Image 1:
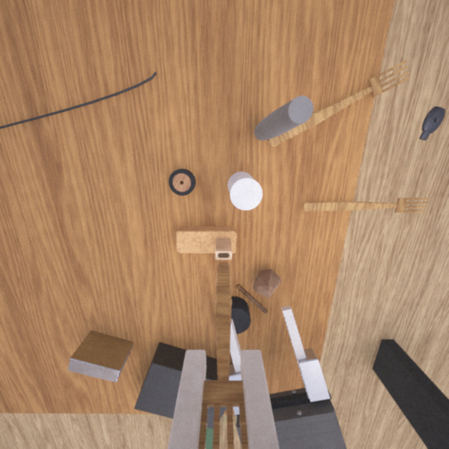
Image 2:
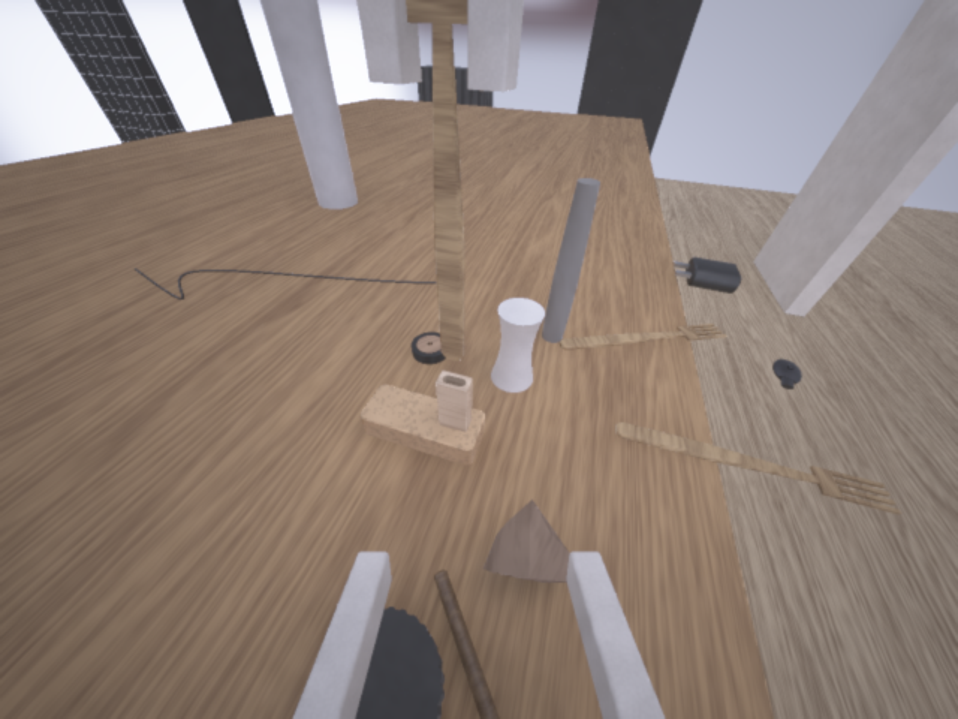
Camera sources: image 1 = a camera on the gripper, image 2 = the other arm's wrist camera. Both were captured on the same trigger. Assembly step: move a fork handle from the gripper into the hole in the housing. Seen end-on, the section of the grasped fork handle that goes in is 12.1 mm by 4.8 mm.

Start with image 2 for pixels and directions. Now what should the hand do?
It's lined up and straight, so slide it straight in.
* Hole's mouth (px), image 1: (223, 255)
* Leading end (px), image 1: (223, 263)
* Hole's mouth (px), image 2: (454, 380)
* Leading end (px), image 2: (452, 358)
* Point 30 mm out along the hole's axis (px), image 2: (452, 337)
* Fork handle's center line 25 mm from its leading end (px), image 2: (451, 317)
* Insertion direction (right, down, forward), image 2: [-0.03, 0.72, 0.69]
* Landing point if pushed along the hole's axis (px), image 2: (453, 380)
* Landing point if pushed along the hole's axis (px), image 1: (223, 255)
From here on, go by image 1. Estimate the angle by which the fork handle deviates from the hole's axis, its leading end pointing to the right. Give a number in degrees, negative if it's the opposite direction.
0
